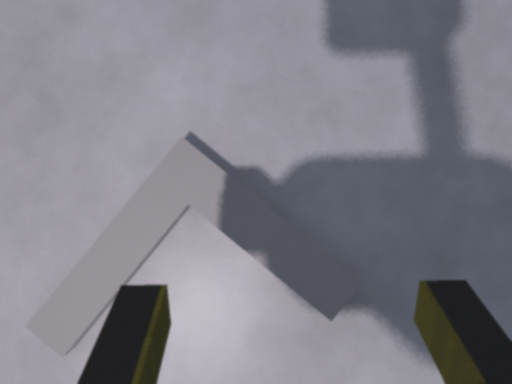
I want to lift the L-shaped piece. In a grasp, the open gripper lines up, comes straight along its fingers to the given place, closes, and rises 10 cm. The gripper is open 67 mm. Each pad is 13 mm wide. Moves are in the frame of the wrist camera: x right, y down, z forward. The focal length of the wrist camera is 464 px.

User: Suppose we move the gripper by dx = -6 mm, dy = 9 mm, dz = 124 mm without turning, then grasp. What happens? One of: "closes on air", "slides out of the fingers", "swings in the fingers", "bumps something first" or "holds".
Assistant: bumps something first
